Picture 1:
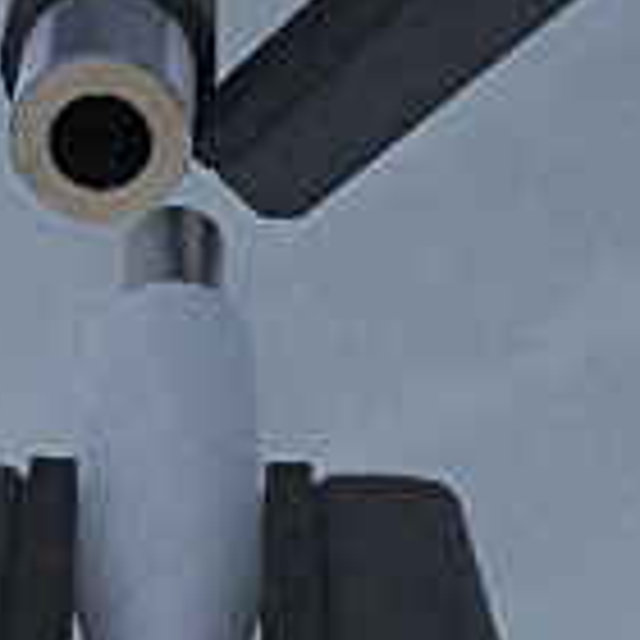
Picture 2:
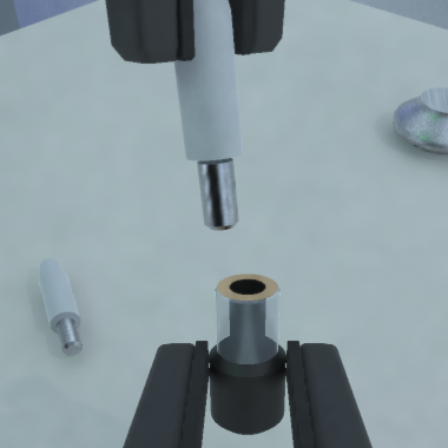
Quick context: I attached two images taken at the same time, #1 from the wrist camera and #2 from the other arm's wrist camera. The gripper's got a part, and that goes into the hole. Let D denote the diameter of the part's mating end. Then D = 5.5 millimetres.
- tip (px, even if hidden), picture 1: (174, 241)
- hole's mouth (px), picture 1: (100, 142)
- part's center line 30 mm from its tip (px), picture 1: (168, 592)
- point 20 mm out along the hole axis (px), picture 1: (85, 288)
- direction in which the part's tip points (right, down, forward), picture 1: [0.01, -0.55, 0.84]
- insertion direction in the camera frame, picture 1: [0.01, -0.44, 0.90]
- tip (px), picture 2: (222, 227)
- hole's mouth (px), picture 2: (247, 286)
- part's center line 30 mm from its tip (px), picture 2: (199, 14)
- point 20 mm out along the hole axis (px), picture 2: (247, 169)
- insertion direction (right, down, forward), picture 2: [0.00, 0.88, 0.48]
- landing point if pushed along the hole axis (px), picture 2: (223, 293)
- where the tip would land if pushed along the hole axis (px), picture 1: (177, 160)

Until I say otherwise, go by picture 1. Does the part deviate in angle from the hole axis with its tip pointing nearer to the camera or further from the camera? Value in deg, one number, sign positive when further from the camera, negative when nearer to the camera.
-7

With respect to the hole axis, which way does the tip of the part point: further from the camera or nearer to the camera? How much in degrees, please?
nearer, 7 degrees

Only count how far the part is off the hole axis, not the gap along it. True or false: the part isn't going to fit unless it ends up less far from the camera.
True

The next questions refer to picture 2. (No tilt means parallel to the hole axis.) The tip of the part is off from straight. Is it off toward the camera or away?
toward

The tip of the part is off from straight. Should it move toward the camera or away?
away
